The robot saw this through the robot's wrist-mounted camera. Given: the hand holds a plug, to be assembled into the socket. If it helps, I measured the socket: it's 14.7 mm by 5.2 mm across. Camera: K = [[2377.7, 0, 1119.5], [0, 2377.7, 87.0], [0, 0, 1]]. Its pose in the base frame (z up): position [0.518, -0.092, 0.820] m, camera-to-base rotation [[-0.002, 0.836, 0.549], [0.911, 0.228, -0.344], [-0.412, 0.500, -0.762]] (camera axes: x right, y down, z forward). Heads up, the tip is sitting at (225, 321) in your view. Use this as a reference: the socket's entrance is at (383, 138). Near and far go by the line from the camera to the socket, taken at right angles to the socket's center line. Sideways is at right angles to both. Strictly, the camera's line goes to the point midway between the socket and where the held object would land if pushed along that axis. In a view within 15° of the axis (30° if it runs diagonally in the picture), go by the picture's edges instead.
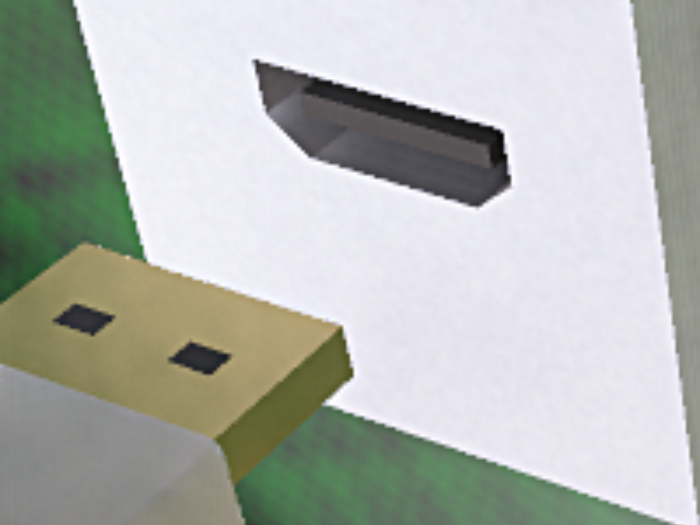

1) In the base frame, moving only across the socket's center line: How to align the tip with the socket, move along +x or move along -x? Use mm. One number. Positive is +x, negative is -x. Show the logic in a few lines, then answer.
Move down in the image ≈ -1.9 mm, along [0.73, 0.68, 0.00]
Move farther from the camera ≈ 2.2 mm, along [0.68, -0.73, 0.00]
x: -1.9 × 0.73 + 2.2 × 0.68 = 0.1 mm
Answer: 0.1
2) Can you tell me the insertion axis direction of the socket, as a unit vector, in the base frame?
[0.00, 0.00, -1.00]
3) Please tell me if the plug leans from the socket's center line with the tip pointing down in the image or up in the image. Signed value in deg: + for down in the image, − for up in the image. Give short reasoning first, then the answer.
Tip at (225, 321)
10 mm back along its center line: (50, 466)
If it were straight, that would be at (49, 465)
The difference has a component of 1.6 px down in the image
At about 25.53 px/mm, that's 1.6 / 25.53 = 0.1 mm
Its tail end leans asin(0.1 / 10) = 1° that way, so its tip points up in the image
Answer: -1
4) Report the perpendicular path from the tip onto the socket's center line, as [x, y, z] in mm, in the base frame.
[0.1, -2.9, 0.0]
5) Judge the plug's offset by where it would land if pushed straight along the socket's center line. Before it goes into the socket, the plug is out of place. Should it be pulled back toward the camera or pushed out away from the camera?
Pushed out
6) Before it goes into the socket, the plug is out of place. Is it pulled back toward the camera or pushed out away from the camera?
Pulled back
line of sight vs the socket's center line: 53°
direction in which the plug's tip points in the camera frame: [0.41, -0.50, 0.76]
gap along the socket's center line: 14.1 mm
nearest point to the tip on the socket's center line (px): (173, 306)
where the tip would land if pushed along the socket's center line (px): (432, 150)
